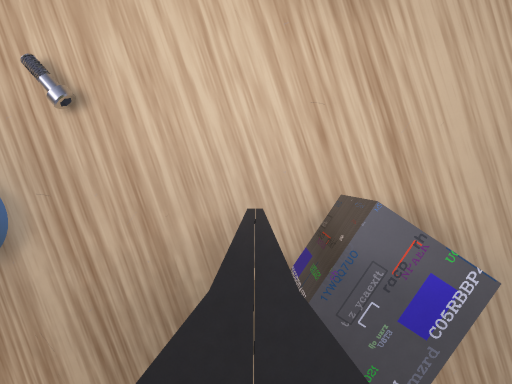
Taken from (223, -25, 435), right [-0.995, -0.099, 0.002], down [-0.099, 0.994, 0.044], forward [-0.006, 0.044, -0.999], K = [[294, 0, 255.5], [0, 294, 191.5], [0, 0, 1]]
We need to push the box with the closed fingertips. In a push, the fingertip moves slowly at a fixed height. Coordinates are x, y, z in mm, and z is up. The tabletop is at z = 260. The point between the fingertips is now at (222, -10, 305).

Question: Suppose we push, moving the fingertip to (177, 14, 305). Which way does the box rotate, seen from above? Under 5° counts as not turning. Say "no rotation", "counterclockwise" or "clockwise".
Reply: no rotation

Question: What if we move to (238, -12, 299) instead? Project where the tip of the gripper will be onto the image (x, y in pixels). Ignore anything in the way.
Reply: (220, 204)

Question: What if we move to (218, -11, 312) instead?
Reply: (264, 213)

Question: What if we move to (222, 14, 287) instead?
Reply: (250, 255)
